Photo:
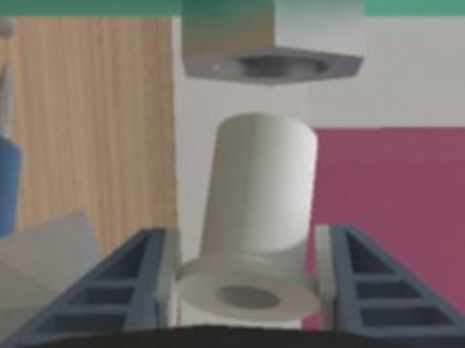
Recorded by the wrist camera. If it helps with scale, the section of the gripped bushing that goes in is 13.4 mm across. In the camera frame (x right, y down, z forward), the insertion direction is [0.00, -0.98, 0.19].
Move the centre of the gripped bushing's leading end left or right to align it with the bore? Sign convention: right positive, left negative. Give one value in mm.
0.8
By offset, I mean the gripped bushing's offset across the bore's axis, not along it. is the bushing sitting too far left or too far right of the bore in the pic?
too far left
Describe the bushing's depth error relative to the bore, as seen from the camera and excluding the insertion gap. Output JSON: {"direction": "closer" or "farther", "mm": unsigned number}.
{"direction": "farther", "mm": 4.3}
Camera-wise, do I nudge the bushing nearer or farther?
nearer
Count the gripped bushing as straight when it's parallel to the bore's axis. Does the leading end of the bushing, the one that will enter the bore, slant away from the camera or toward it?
away
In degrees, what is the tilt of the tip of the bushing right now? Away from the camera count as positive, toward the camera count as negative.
+19°
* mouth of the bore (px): (271, 67)
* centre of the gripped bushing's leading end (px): (266, 137)
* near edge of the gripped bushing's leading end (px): (268, 113)
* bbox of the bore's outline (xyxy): [214, 55, 329, 78]
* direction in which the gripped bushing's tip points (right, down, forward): [0.11, -0.86, 0.49]
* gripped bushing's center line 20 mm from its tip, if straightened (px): (267, 289)
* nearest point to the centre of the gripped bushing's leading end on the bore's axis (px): (272, 132)
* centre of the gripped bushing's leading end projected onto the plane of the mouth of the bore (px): (266, 73)
